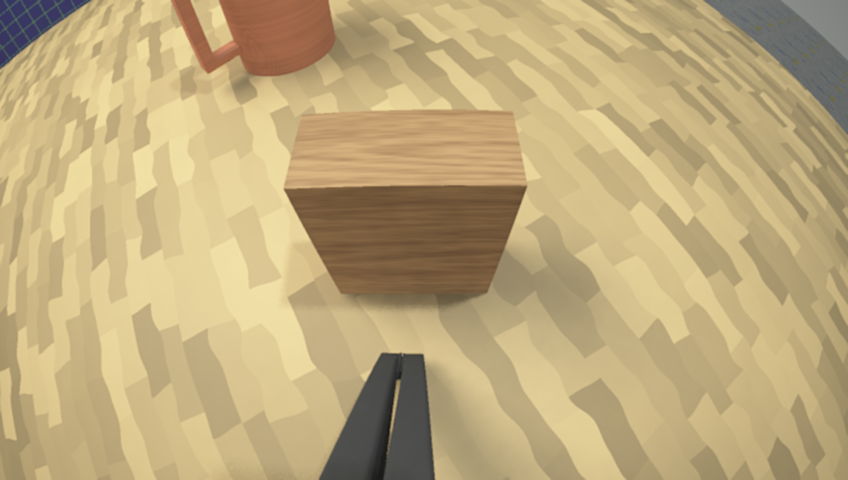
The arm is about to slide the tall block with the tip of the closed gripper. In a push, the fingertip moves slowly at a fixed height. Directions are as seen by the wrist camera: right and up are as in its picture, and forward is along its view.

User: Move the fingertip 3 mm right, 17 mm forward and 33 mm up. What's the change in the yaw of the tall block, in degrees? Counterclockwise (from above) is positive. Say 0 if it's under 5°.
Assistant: 0

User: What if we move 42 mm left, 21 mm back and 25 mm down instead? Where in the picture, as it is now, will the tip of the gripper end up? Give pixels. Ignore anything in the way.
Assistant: (284, 432)

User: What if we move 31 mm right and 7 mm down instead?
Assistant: (482, 373)
